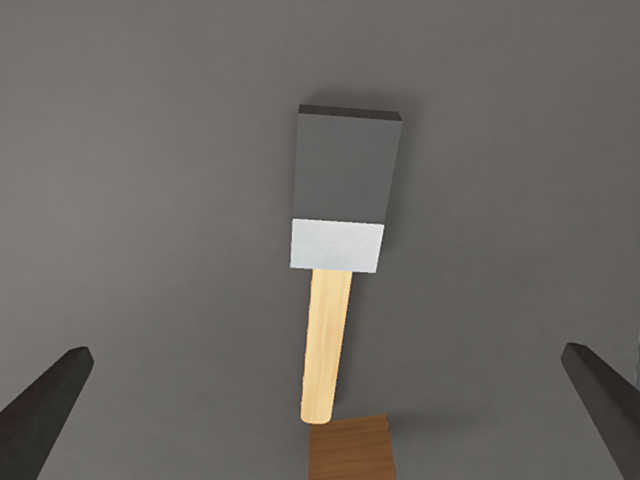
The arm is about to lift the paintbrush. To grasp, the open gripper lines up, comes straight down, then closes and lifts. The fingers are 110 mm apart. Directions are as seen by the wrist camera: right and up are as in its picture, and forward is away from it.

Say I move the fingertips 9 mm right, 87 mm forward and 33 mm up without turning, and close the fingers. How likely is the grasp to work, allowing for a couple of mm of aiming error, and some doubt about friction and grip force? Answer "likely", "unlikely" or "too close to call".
too close to call
